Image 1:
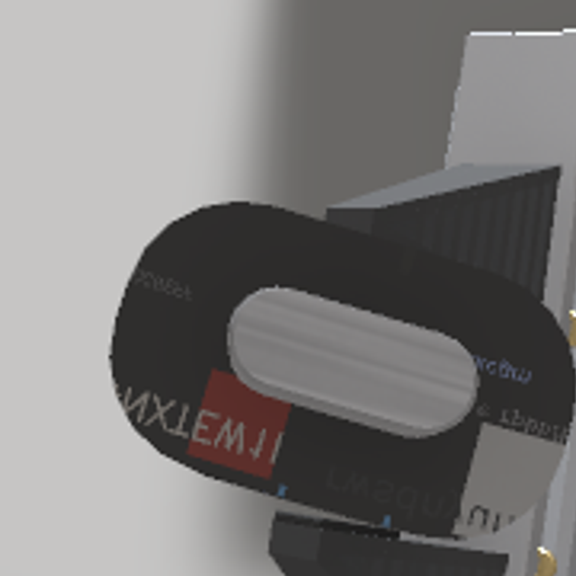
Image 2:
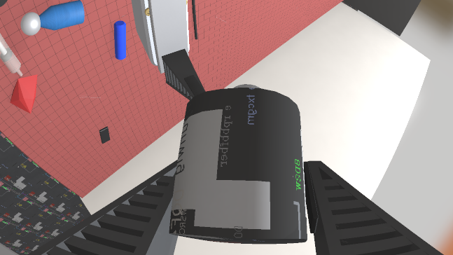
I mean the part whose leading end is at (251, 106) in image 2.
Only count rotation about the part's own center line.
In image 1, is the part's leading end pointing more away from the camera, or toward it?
Toward
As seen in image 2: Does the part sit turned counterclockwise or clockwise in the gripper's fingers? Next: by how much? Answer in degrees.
Counterclockwise, 7°
